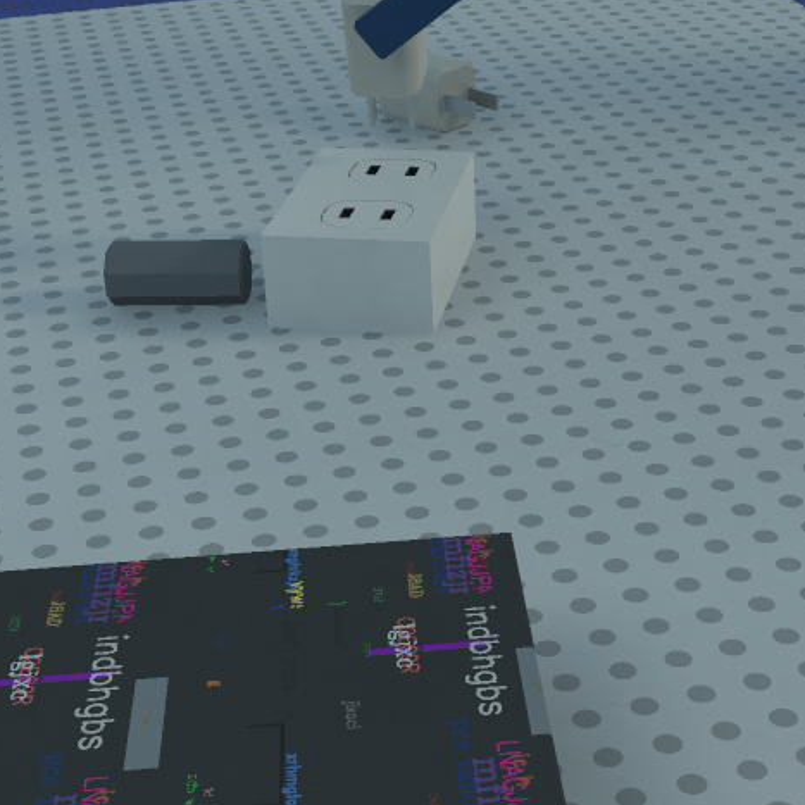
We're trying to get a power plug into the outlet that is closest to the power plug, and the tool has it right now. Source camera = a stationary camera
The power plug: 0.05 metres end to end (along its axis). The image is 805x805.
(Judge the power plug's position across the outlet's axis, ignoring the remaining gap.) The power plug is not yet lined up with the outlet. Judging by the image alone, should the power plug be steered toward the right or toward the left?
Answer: Toward the left

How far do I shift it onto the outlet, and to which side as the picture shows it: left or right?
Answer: 1.1 mm to the left

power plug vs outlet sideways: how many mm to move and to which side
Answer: 1.1 mm, left

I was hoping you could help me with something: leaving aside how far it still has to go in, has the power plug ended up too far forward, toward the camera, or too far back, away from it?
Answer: back

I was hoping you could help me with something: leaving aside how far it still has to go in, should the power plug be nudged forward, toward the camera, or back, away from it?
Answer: forward

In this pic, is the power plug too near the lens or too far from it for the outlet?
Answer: Too far

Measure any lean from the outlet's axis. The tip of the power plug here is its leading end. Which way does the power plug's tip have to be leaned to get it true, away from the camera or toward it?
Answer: Toward

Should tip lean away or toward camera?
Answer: toward

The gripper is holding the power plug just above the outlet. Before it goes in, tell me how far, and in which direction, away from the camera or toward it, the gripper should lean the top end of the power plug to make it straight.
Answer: 12.1 degrees, away from the camera
